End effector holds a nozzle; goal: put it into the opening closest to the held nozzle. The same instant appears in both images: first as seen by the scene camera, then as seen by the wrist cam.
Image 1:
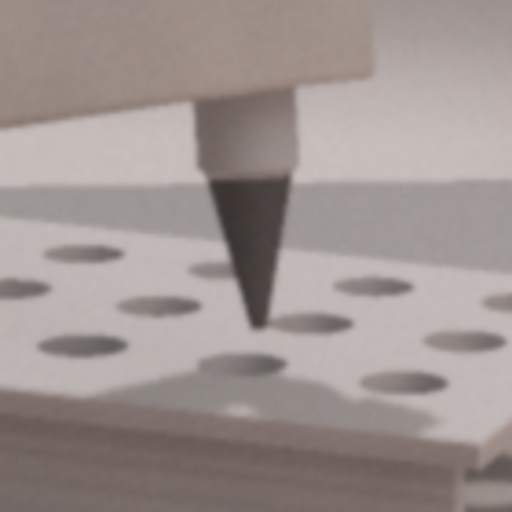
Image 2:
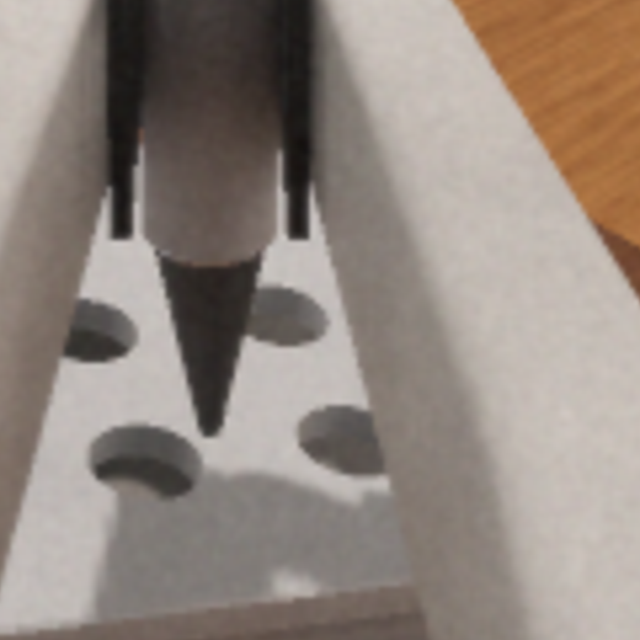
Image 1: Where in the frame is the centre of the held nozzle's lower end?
(258, 329)
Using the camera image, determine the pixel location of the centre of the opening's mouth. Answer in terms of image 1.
(242, 364)
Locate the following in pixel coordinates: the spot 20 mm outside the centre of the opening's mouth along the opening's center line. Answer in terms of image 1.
(241, 200)
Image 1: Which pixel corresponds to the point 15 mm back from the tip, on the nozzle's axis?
(251, 202)
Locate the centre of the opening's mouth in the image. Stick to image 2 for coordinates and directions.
(145, 461)
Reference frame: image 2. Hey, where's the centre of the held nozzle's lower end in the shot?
(210, 430)
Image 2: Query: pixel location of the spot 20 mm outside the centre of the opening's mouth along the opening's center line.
(174, 263)
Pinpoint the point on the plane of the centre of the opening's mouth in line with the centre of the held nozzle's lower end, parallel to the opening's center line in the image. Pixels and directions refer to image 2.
(201, 487)
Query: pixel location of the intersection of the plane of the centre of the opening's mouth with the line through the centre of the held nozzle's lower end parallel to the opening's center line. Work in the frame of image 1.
(259, 376)
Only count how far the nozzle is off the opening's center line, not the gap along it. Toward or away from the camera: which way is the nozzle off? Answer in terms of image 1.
Toward the camera
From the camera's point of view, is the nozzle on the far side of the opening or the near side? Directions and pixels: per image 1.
The near side
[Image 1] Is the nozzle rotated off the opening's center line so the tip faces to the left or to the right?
right
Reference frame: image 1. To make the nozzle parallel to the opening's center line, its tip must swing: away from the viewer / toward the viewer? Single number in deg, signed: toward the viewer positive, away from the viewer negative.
-8
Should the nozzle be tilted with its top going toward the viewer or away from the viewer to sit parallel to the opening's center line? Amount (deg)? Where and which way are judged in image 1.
8 deg toward
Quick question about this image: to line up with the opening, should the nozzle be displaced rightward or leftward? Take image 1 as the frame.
It should be displaced leftward.
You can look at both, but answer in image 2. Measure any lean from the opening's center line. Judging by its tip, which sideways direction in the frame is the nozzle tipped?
Right
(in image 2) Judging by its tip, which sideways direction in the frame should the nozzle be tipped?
Left
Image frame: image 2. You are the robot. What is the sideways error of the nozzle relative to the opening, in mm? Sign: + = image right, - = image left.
+5.2 mm
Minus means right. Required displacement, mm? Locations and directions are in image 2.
5.2 mm
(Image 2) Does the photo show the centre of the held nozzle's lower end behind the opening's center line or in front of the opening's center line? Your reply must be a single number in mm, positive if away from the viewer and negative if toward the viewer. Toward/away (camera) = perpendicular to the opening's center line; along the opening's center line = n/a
-2.3
